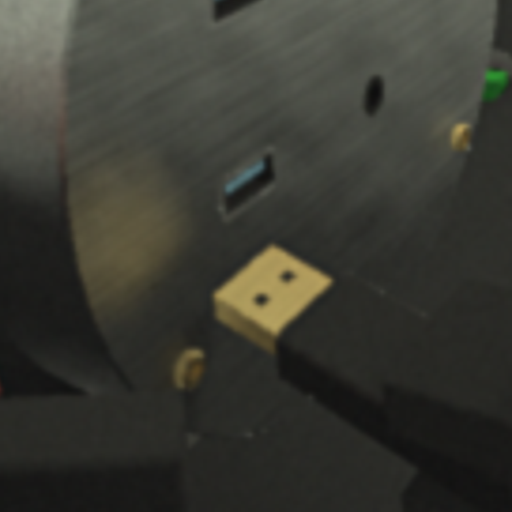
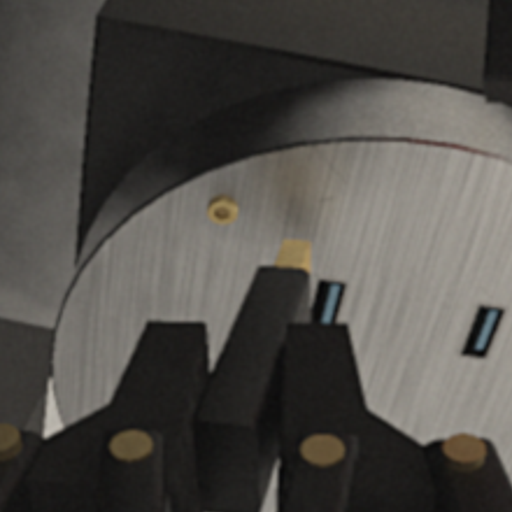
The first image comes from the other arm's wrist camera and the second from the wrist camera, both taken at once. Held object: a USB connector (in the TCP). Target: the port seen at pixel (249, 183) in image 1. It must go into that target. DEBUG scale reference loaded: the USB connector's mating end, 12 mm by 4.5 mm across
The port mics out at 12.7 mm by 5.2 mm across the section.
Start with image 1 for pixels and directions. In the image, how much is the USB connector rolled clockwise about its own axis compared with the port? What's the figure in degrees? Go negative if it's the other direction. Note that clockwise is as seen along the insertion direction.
-12
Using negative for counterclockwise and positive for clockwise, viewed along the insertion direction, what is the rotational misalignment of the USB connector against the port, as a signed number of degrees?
-12°
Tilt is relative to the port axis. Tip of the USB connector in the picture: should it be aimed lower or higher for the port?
lower
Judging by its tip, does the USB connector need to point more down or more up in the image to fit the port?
down
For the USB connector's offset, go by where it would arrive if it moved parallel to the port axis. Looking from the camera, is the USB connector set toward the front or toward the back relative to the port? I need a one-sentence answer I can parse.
It is set toward the front.
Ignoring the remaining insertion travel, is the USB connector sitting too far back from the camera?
No.
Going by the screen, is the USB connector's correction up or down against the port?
The correction is up on the screen.
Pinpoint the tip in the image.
(244, 280)
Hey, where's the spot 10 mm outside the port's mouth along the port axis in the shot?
(306, 199)
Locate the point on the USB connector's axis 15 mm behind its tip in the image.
(329, 332)
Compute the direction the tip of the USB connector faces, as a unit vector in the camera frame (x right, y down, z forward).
[-0.75, -0.32, 0.57]
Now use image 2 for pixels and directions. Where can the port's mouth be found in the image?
(325, 307)
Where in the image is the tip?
(297, 271)
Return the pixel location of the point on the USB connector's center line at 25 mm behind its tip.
(267, 353)
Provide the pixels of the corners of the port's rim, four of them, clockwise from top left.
(318, 278), (347, 283), (332, 335), (305, 330)
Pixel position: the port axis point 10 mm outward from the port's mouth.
(324, 344)
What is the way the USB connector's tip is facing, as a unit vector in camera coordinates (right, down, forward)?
[0.14, -0.35, 0.93]
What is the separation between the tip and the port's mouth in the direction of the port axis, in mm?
7.6
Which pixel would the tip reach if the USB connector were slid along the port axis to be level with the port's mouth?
(299, 244)
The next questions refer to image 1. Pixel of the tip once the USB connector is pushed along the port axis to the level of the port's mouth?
(200, 266)
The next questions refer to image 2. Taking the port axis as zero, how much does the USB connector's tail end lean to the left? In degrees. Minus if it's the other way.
8
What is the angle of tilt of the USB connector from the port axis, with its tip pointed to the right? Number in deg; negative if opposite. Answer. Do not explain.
8
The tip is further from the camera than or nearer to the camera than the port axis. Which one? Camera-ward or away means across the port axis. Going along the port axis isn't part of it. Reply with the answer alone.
Nearer
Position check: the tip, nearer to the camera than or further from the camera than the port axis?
Nearer
